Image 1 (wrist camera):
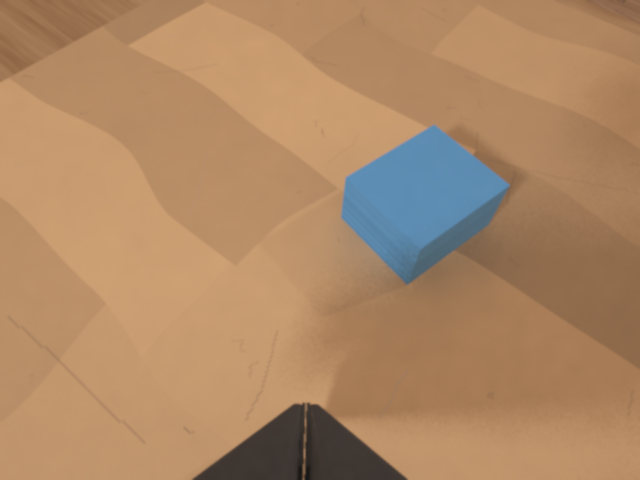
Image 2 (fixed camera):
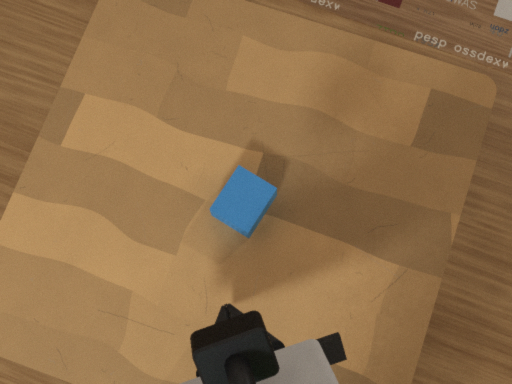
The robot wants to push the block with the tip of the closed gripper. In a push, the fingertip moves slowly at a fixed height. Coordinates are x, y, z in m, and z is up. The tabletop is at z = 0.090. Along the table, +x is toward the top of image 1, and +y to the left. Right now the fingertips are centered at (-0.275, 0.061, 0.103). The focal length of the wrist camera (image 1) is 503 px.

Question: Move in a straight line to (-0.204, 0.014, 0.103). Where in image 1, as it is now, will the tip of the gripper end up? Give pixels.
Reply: (446, 209)

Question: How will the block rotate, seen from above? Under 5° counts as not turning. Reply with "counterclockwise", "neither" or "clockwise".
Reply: counterclockwise

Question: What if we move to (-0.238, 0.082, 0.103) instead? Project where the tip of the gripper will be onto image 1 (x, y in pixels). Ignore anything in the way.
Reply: (237, 296)

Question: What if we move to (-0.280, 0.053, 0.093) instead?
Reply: (334, 453)

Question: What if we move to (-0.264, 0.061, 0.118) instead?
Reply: (306, 363)
